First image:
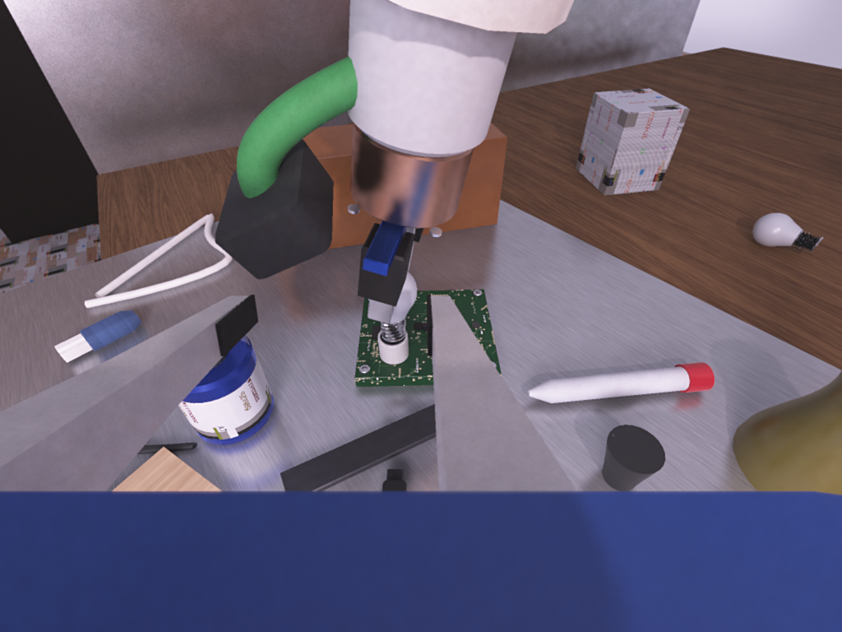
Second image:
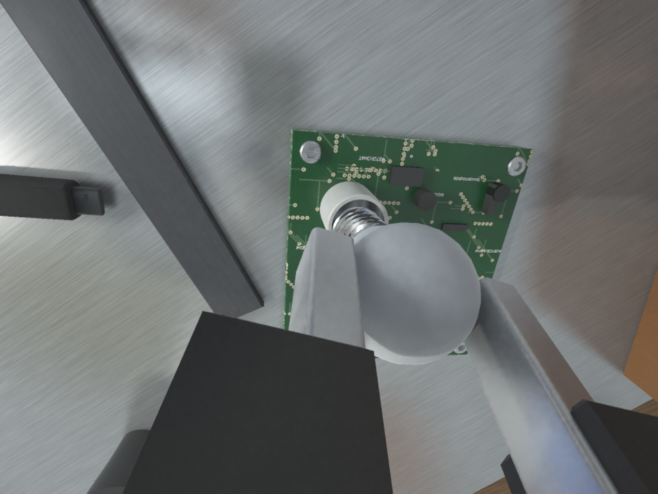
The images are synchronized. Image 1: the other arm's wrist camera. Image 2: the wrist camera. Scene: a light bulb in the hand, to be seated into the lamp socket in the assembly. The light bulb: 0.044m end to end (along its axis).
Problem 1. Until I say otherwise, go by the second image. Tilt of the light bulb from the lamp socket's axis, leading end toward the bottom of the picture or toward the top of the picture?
Up
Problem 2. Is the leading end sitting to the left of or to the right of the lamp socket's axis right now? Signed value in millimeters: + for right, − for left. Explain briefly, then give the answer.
Leading end at (355, 229), lamp socket at (358, 225)
Gap along the axis ≈ 1.7 mm
Pushed straight in, it lands at (354, 227)
Its miss has a component of 4.2 px left
Scale that way ≈ 3.54 px/mm
Offset = 4.2 / 3.54 = 1.2 mm
So: -1.2
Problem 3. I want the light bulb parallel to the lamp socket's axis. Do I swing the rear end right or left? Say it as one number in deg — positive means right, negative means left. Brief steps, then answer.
Leading end at (355, 229)
30 mm back along its center line: (404, 290)
If it were straight, that would be at (390, 287)
The difference has a component of 15.0 px right
At about 5.0 px/mm, that's 15.0 / 5.0 = 3.0 mm
Its rear end leans asin(3.0 / 30) = 6° that way, so its leading end points left
So: -6
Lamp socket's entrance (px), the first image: (392, 335)
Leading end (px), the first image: (393, 335)
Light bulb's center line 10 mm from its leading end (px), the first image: (393, 321)
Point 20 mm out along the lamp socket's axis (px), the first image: (390, 310)
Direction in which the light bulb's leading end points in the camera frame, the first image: [-0.01, 0.80, 0.60]
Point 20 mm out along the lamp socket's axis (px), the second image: (379, 257)
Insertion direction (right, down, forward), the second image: [-0.15, -0.41, 0.90]
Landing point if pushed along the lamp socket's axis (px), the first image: (393, 337)
